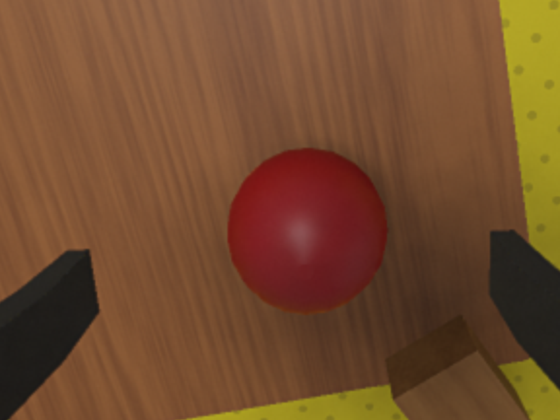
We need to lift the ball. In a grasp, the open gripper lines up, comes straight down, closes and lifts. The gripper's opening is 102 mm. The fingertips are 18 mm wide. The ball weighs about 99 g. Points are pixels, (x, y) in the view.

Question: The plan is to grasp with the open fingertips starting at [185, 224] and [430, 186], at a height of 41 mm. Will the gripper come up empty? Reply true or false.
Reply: false
